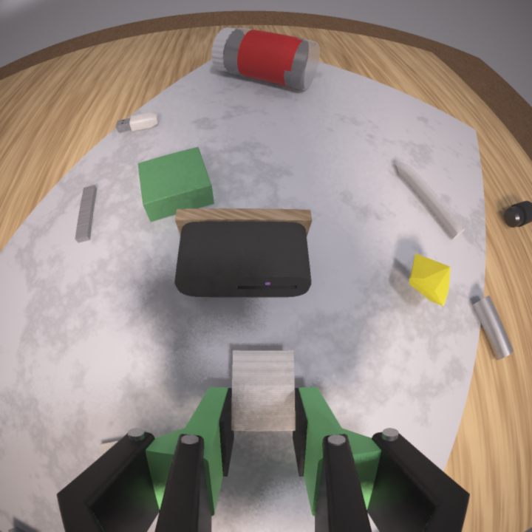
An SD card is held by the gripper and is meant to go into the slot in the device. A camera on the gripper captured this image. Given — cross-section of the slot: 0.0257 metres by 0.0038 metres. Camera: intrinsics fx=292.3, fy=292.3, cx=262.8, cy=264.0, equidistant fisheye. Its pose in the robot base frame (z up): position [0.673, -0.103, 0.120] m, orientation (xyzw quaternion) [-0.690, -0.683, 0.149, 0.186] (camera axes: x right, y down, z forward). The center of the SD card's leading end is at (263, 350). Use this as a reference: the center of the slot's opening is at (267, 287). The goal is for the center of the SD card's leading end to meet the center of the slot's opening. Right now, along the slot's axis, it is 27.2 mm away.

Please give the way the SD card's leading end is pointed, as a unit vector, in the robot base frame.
[-1.00, 0.02, 0.00]

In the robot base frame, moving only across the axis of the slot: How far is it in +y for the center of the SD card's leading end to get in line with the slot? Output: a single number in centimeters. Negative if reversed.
0.22

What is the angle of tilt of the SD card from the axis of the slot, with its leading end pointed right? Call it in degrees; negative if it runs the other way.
1.3

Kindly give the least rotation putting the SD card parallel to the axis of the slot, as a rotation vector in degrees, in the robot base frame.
[0, 0, 1]

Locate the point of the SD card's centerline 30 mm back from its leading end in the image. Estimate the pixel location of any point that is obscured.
(263, 425)

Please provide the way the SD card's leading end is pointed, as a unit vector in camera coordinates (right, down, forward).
[0.00, -0.89, 0.46]

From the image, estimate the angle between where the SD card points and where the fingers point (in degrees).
62.8°

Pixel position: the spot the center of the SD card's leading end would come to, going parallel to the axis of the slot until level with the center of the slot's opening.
(261, 288)

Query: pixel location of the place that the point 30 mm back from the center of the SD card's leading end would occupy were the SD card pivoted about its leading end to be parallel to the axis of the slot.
(265, 425)

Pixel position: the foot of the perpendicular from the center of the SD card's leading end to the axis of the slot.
(268, 350)
